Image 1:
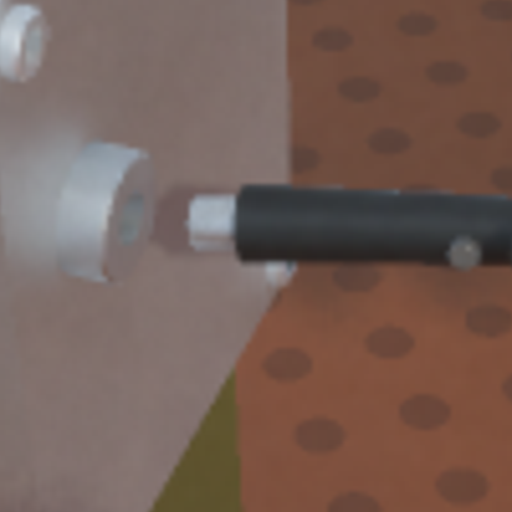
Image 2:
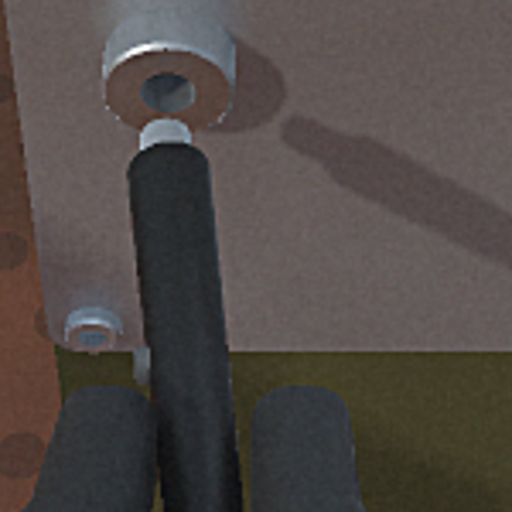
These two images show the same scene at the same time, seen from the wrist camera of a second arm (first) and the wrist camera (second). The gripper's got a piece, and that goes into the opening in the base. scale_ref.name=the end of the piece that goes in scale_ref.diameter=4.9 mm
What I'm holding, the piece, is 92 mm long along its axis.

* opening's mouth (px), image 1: x=131, y=218
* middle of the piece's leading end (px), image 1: x=195, y=222
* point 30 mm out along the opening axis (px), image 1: x=427, y=285
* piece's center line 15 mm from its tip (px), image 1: x=348, y=226
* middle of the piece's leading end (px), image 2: x=164, y=137
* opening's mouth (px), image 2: x=168, y=93
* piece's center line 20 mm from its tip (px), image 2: x=181, y=297
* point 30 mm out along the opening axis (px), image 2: x=150, y=363
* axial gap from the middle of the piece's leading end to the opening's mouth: 7 mm
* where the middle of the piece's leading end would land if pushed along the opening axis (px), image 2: x=168, y=84
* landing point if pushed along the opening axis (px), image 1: x=131, y=208

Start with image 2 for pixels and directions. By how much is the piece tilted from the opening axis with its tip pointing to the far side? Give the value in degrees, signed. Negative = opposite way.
9

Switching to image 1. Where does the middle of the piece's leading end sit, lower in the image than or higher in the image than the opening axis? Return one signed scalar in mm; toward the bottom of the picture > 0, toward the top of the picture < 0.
-1
